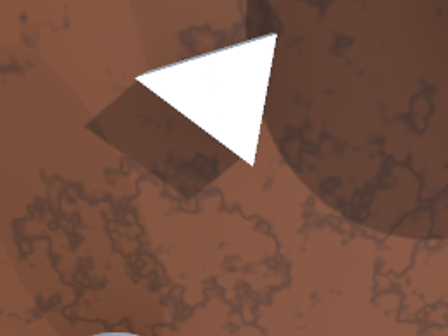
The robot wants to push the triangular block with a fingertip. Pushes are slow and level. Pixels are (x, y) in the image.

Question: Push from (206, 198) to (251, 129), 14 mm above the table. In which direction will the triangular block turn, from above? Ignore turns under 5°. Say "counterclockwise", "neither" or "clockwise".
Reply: counterclockwise

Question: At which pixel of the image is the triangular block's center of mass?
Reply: (223, 90)
